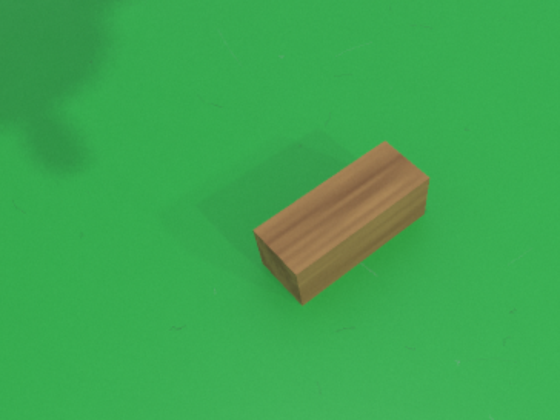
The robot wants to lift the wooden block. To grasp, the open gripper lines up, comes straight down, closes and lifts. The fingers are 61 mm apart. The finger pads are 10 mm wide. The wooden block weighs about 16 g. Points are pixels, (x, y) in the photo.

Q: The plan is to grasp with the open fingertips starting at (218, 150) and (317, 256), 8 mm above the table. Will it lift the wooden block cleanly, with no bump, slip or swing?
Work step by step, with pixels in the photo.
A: Way in: a finger hits the wooden block at (329, 230).
Answer: No.
